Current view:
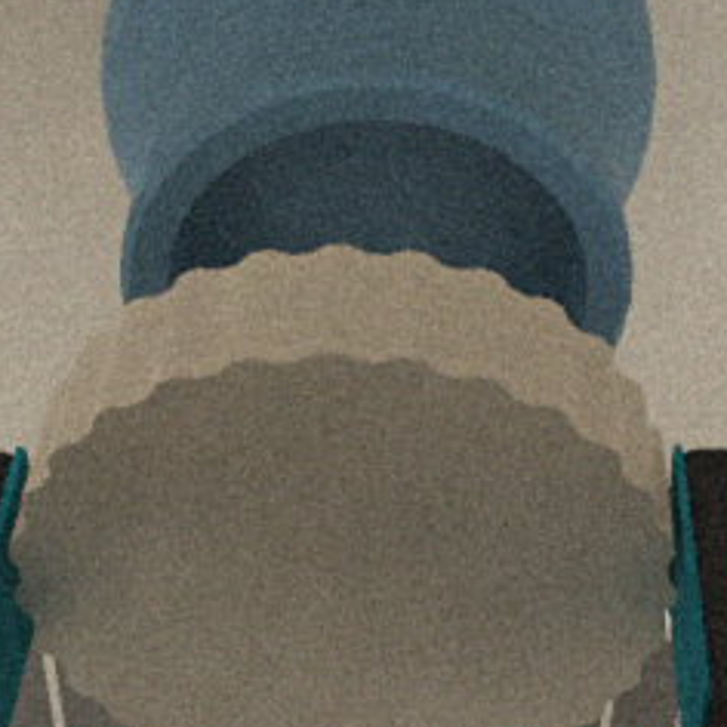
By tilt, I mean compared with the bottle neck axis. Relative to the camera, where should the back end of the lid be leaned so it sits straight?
Toward the camera
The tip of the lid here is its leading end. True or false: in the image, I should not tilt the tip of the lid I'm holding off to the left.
False
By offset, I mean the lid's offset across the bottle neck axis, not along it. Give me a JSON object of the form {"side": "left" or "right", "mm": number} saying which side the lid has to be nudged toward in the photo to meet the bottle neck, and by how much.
{"side": "right", "mm": 2}
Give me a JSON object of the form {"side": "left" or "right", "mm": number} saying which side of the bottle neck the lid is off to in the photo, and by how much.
{"side": "left", "mm": 2}
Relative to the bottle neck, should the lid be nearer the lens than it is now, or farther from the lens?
Nearer
